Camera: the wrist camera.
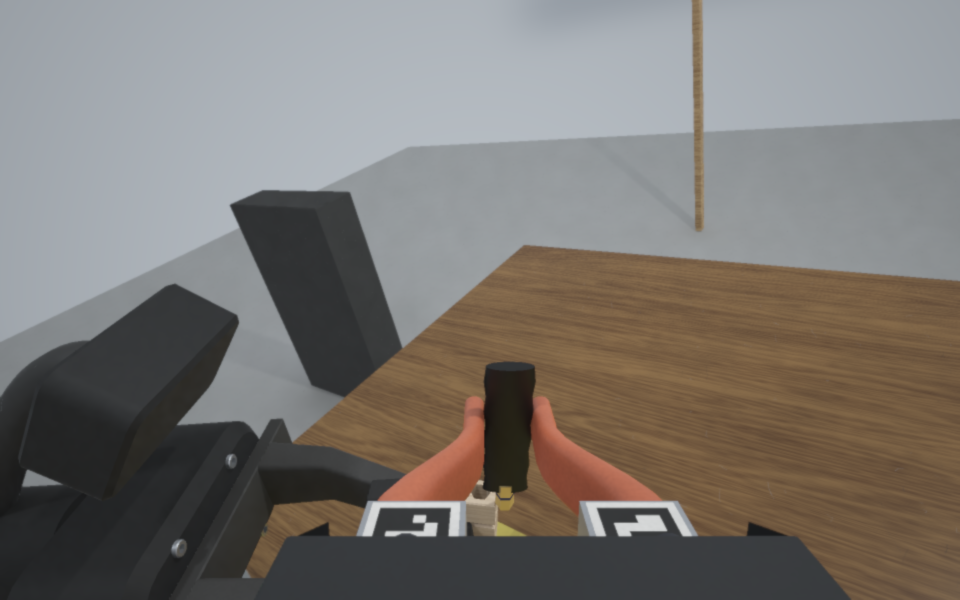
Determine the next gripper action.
Roll the held fitting 8° clockwise, as seen from its rear end. Shift the held fitting 7.3 mm to the left and 4.9 mm further from the camera. Then guide it straight in.
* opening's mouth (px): [480, 491]
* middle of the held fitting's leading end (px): [504, 504]
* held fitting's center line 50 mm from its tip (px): [510, 372]
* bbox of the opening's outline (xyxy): [470, 484, 490, 499]
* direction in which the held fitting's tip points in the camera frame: [0.00, 0.86, 0.52]
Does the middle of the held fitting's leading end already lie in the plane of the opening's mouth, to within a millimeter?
yes
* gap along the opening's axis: 0.6 mm
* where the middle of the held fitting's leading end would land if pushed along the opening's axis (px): [504, 506]
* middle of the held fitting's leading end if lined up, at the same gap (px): [480, 490]
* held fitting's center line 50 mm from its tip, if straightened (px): [509, 369]
